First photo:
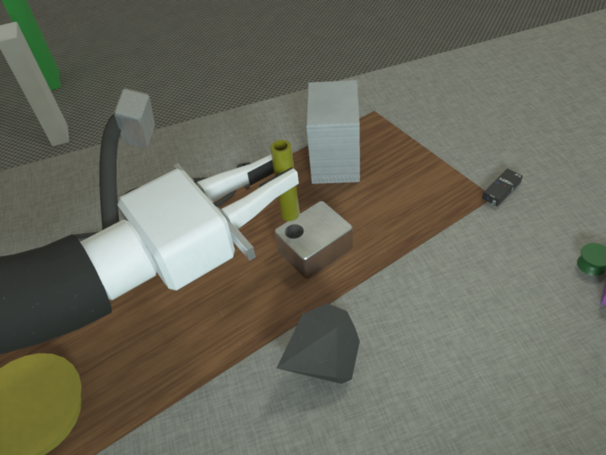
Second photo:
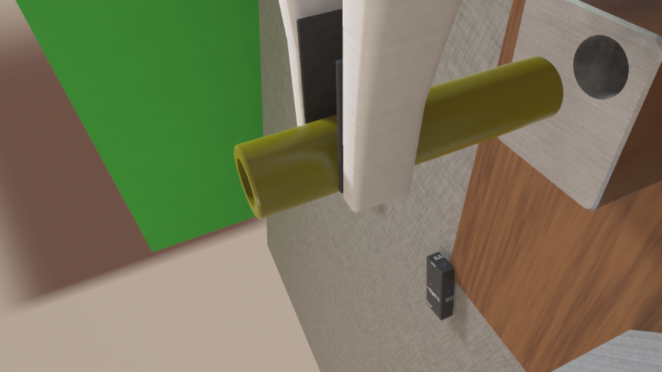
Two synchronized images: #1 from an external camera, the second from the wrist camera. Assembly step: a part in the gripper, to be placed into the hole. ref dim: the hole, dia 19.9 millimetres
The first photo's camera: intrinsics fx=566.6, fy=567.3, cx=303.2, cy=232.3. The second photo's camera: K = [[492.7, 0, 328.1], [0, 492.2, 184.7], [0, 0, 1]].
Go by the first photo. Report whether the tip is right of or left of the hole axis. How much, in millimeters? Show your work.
Tip at [290, 214], hole at [294, 231]
Gap along the axis ≈ 25.4 mm
Pushed straight in, it lands at [292, 231]
Its miss has a component of 1.4 px left
Scale that way ≈ 0.97 px/mm
Offset = 1.4 / 0.97 = 1.4 mm
=> left, 1.4 mm
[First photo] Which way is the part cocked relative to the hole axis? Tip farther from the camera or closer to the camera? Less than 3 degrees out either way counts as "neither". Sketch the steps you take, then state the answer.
If it were straight, the part would be seen about 43° from end-on
It's seen about 43° from end-on
Its rear end leans 43 - 43 = 0°
=> neither
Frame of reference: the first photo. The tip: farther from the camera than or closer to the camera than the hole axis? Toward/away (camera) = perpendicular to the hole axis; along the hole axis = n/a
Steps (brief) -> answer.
The first photo: tip at [290, 214], hole at [294, 231]
The second photo: tip at [537, 88], hole at [599, 67]
Let g be the gap along the axis, d the offset away from the first photo's camera, and s the offset to the right in the first photo
s ≈ -1.5 mm
In the first photo it looks 17.4 mm out along the axis: 0.66 g + 0.75 d = 17.4
In the second photo it looks 16.1 mm out along the axis: 0.68 g - 0.23 d + 0.7 s = 16.1
Solving: g = 25.5 mm, d = 0.8 mm
=> farther
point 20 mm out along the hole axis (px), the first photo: [292, 218]
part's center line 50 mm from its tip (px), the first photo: [285, 177]
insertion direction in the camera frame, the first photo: [0.08, 0.65, 0.75]
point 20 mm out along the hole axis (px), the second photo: [548, 84]
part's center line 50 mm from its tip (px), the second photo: [386, 137]
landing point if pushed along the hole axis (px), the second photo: [603, 67]
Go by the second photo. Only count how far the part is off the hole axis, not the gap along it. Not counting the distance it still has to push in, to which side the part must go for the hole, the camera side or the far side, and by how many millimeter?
To the far side, 1.6 mm.
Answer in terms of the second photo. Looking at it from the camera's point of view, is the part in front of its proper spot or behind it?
front
